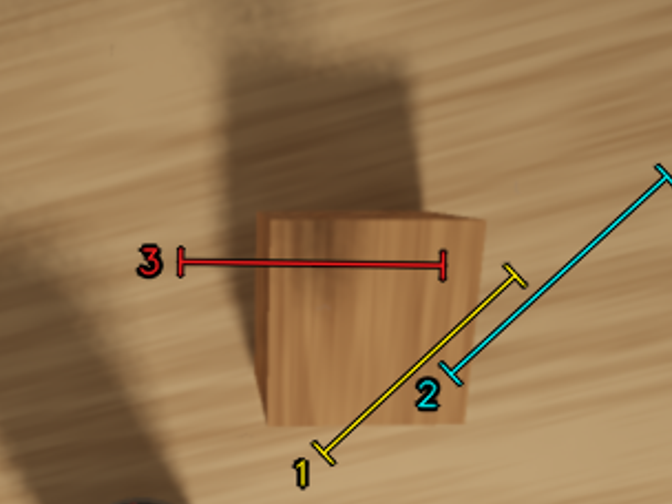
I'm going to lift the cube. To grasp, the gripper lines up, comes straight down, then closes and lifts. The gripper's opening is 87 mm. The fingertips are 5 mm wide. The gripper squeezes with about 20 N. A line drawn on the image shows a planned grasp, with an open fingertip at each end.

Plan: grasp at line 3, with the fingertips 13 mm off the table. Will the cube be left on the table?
No
